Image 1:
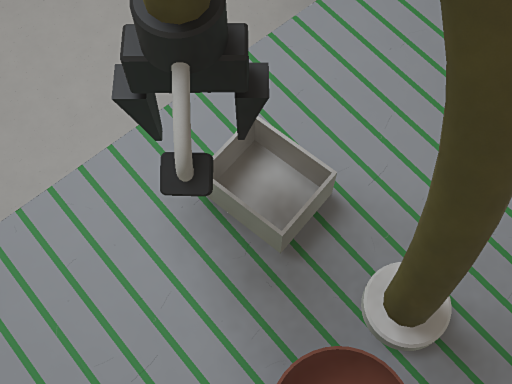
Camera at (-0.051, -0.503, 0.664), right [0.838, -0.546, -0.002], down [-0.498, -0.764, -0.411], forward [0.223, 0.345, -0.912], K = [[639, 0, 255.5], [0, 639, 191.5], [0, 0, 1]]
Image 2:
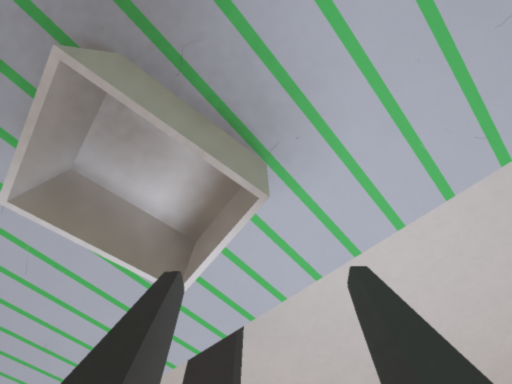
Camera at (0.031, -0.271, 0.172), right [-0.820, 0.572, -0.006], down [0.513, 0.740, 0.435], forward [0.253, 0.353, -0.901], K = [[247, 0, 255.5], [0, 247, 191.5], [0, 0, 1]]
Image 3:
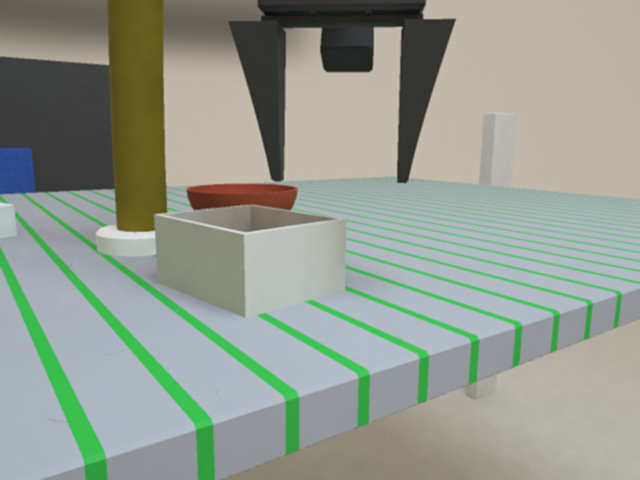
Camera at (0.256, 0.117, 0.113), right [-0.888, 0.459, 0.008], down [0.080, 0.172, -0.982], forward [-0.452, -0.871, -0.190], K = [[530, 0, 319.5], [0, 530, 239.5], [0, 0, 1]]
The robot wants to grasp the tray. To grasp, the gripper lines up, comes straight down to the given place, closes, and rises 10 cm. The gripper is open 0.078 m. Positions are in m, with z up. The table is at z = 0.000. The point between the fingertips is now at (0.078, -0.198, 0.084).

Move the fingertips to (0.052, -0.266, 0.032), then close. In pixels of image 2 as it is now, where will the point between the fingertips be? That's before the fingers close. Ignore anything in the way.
(231, 106)

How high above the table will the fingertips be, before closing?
0.032 m

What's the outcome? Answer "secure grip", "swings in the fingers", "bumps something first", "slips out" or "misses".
bumps something first
